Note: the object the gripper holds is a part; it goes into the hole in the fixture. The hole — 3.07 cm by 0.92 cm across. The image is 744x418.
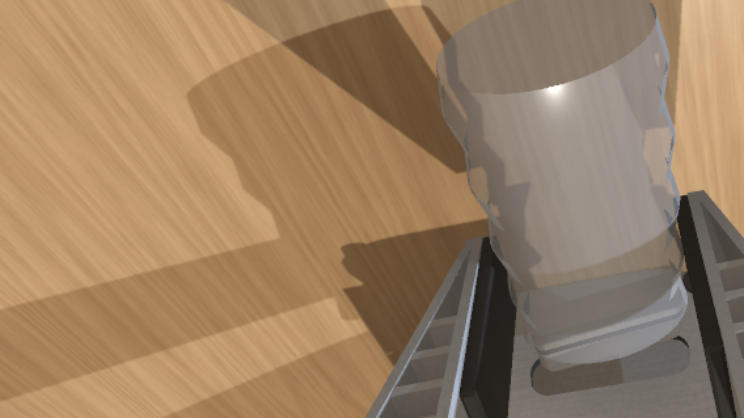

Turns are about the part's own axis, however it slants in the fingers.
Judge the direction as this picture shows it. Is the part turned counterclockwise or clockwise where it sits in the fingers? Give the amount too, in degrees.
counterclockwise, 8°
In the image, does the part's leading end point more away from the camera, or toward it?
away
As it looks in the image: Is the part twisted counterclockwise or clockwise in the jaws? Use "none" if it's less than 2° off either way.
counterclockwise
